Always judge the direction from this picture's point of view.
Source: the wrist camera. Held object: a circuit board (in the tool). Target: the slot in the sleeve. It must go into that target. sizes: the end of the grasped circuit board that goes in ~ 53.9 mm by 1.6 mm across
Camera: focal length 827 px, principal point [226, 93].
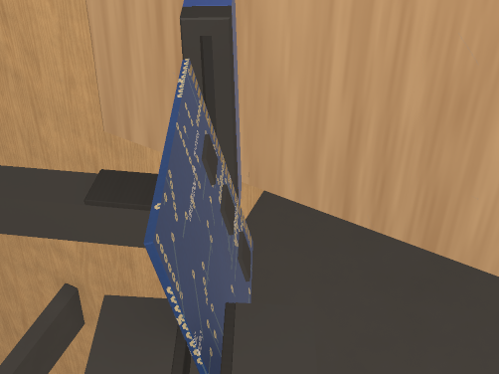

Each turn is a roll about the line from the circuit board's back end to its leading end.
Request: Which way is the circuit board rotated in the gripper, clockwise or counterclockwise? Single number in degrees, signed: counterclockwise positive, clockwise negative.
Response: 18
